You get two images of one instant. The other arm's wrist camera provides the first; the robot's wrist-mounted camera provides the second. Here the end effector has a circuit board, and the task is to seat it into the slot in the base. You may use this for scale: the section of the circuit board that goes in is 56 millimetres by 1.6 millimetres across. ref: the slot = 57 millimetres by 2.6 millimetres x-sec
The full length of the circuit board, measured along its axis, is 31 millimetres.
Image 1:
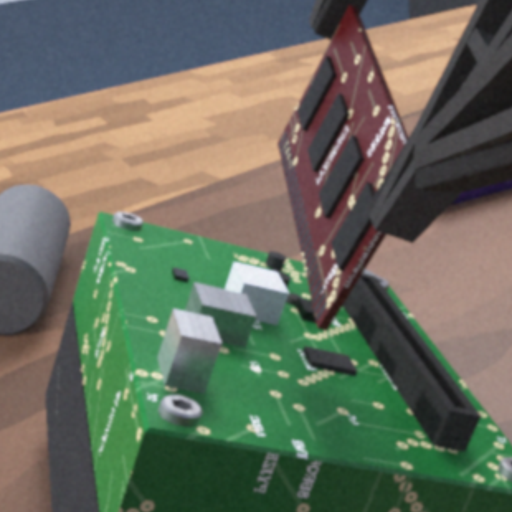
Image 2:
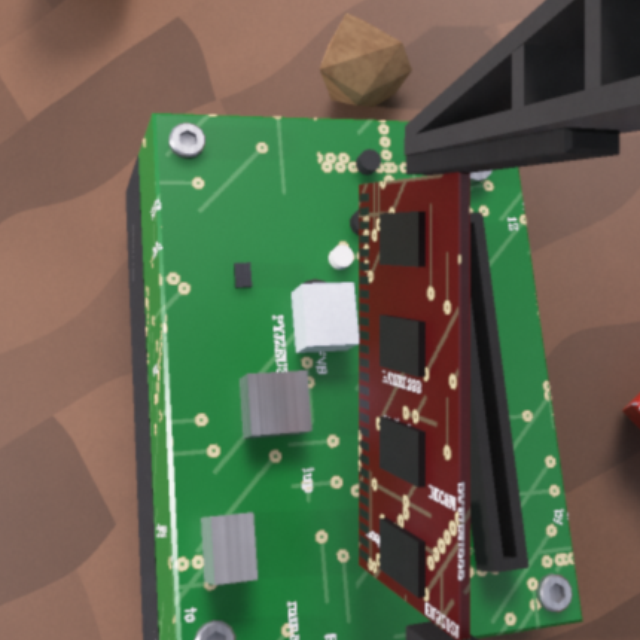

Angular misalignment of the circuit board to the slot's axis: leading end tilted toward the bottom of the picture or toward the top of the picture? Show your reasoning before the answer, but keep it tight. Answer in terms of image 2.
Leading end at (363, 374)
30 mm back along its center line: (460, 405)
If it were straight, that would be at (441, 338)
The difference has a component of 69.0 px toward the bottom of the picture
At about 8.4 px/mm, that's 69.0 / 8.4 = 8.2 mm
Its rear end leans asin(8.2 / 30) = 16° that way, so its leading end points toward the top of the picture
=> Up

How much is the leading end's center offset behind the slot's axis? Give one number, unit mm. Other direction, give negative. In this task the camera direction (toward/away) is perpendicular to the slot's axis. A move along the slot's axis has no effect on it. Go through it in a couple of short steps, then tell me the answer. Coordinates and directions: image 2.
Image 2: leading end at (363, 374), slot at (488, 383)
Image 1: leading end at (298, 227), slot at (407, 334)
Let g be the gap along the axis, d the offset away from image 2's camera, and s the offset downward in image 2
s ≈ -8.0 mm
In image 2 it looks -17.1 mm out along the axis: 0.45 g + 0.89 d + 0.05 s = -17.1
In image 1 it looks 10.2 mm out along the axis: 0.95 g + 0.21 d - 0.23 s = 10.2
Solving: g = 14.6 mm, d = -26.1 mm
=> -26.1
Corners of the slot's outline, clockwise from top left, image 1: (359, 275), (370, 277), (468, 409), (455, 406)
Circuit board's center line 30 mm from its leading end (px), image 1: (379, 84)
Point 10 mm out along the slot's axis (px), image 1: (426, 287)
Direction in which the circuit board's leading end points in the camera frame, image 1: [-0.47, 0.72, 0.51]
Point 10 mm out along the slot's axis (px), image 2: (514, 374)
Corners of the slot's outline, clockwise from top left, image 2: (461, 222), (474, 222), (517, 557), (503, 559)
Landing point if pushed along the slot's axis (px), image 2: (334, 387)
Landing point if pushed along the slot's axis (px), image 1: (272, 301)

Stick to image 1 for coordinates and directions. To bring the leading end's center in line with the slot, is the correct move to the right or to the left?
Right
